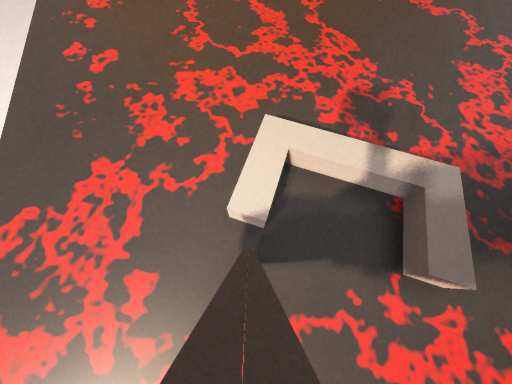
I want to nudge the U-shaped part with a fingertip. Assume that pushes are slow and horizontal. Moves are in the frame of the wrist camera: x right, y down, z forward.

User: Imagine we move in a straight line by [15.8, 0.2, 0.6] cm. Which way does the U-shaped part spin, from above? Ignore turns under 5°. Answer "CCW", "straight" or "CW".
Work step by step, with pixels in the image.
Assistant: The push goes from [247, 260] to [467, 260].
In the image, it goes mostly right.
The center of mass is at [347, 179].
The push's line passes below the center of mass.
Pushing right, below the center of mass, turns it counterclockwise.
Answer: CCW
